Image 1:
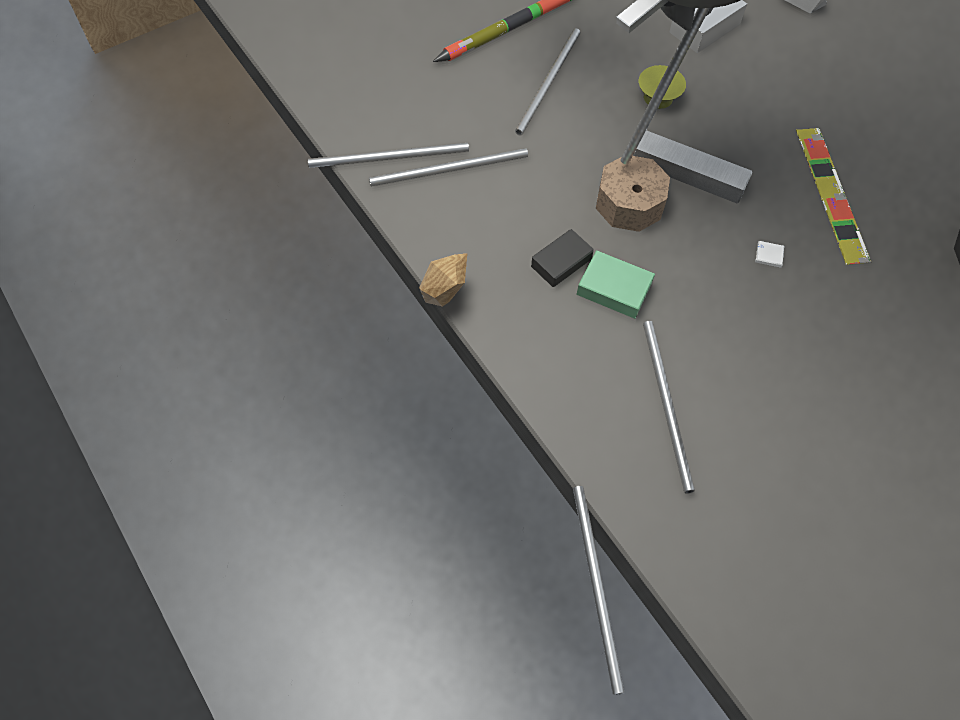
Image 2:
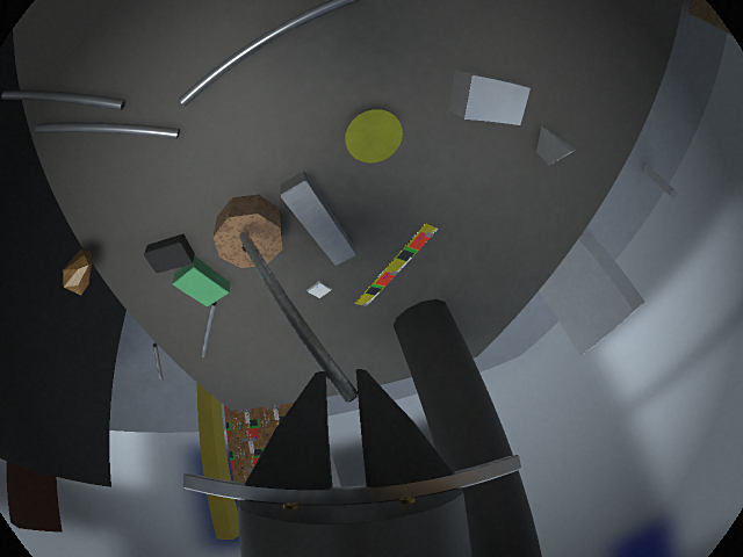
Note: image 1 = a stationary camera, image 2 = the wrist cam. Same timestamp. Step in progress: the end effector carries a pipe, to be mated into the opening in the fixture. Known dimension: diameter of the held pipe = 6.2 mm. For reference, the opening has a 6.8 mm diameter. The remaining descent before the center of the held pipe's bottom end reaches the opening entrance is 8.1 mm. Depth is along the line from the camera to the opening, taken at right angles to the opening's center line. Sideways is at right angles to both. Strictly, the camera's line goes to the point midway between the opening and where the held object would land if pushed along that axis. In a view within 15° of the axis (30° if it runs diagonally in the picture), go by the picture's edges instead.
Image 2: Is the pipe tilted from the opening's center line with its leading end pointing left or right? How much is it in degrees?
20 degrees left
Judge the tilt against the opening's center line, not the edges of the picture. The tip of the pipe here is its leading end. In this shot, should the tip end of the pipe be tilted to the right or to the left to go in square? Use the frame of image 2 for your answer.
It should be tilted to the right.
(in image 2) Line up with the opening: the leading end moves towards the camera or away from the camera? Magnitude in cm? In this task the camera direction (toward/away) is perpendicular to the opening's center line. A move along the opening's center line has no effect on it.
1.75 cm away
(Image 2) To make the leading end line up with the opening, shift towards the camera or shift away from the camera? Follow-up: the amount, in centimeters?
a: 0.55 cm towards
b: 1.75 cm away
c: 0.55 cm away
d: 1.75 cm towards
b
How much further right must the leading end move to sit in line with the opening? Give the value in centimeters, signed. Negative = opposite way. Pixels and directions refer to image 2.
0.27
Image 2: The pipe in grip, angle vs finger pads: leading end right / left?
left
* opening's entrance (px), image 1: [637, 187]
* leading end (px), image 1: [624, 161]
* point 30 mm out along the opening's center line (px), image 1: [645, 157]
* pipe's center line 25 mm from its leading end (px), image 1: [640, 130]
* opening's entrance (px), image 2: [247, 248]
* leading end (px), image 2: [243, 235]
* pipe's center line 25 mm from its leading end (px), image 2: [257, 260]
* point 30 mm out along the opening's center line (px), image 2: [246, 282]
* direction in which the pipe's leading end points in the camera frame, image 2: [-0.61, -0.63, 0.48]
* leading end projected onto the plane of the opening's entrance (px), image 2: [244, 227]
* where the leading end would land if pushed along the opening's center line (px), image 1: [622, 169]
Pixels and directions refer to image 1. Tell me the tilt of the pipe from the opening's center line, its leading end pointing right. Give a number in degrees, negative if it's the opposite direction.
-12
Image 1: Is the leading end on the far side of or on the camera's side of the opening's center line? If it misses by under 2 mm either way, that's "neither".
far side
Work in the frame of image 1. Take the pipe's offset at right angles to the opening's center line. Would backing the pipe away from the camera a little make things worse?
Yes
